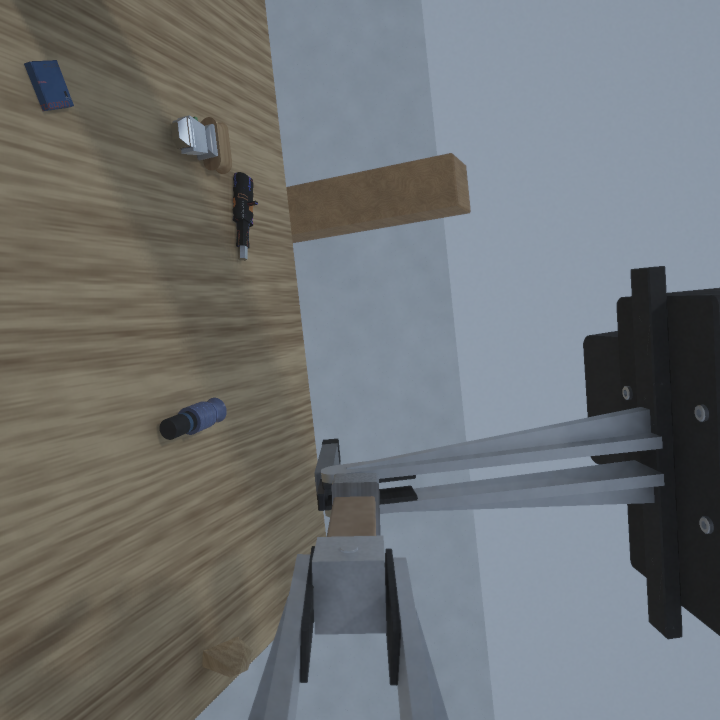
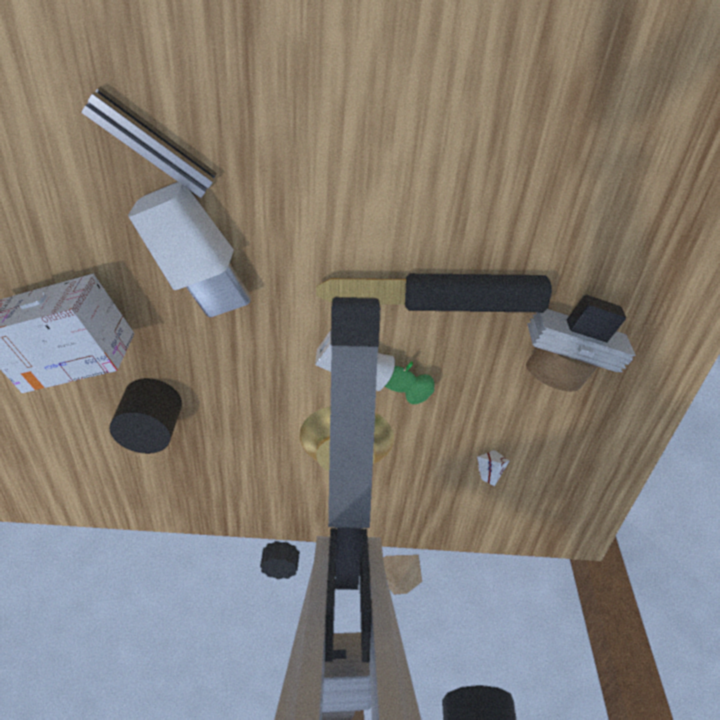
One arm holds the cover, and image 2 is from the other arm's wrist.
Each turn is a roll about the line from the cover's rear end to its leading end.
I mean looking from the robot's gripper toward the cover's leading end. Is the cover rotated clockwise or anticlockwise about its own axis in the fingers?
anticlockwise
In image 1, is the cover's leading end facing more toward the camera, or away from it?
away
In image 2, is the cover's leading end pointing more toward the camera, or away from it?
toward
